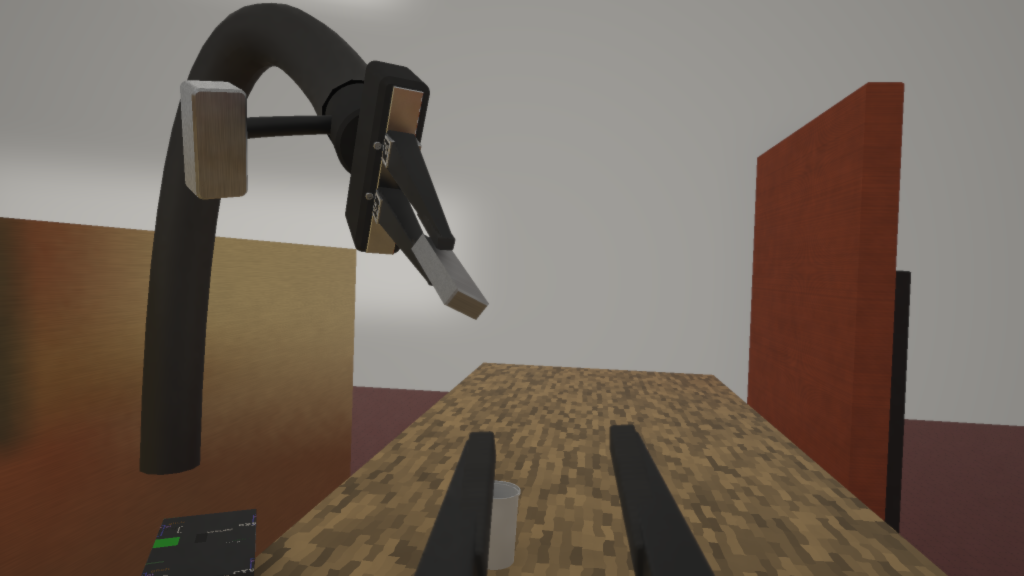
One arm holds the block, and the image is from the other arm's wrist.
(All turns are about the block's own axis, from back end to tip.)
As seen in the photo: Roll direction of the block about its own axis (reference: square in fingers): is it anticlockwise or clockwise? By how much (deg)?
25.4° clockwise
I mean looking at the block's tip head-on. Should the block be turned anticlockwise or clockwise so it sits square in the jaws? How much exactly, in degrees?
25.4° anticlockwise
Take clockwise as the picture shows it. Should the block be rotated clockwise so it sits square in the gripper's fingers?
no
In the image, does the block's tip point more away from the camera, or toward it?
toward
